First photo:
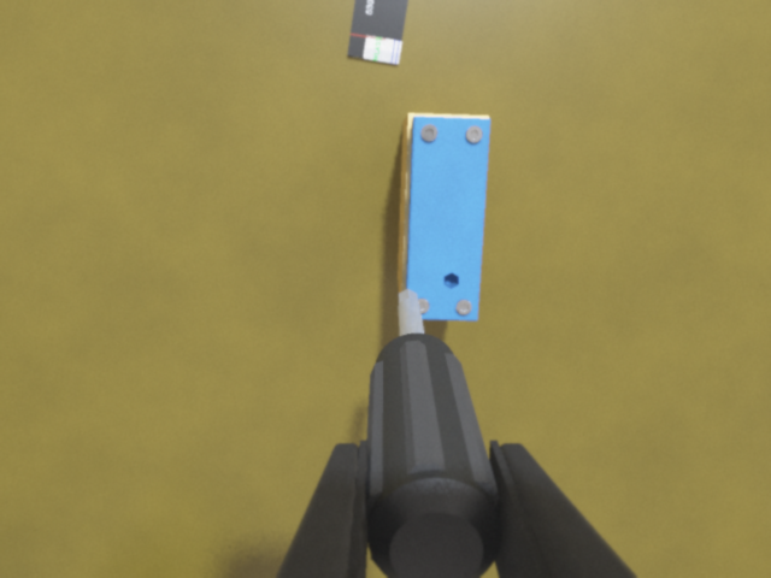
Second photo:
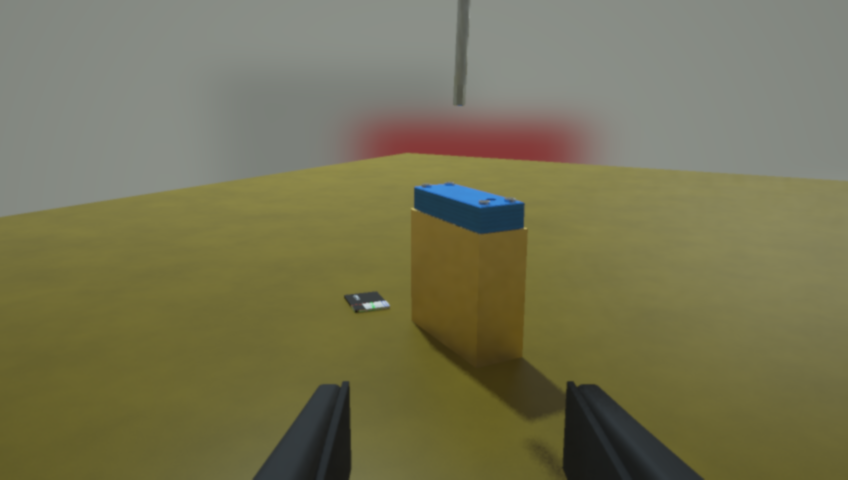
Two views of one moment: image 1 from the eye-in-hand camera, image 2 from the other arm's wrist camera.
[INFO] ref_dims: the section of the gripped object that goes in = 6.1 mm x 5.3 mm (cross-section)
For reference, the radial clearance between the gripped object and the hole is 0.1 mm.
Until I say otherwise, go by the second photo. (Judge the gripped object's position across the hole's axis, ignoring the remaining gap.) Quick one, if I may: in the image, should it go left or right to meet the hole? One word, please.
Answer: right
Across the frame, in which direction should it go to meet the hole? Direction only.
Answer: right
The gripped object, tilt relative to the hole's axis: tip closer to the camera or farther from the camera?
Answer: Farther
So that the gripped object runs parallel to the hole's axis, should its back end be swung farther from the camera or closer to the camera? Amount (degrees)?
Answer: Farther, 3°
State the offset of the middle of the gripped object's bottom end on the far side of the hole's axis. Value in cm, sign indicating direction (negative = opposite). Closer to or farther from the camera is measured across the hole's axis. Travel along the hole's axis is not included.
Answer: -0.59
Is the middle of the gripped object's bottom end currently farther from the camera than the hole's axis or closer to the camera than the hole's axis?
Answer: Closer
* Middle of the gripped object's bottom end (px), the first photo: (407, 298)
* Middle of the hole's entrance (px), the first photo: (451, 280)
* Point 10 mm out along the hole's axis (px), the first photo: (454, 286)
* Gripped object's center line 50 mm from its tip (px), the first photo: (415, 365)
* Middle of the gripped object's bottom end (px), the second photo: (459, 105)
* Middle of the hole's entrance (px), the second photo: (491, 199)
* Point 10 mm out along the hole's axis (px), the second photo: (491, 180)
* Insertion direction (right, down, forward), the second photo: [0.00, 0.97, 0.24]
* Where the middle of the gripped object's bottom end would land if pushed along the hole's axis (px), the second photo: (457, 201)
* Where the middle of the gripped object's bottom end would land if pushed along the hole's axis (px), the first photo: (403, 267)
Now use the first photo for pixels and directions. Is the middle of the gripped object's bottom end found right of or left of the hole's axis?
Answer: Left
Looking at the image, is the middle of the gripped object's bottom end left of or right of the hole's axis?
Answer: Left
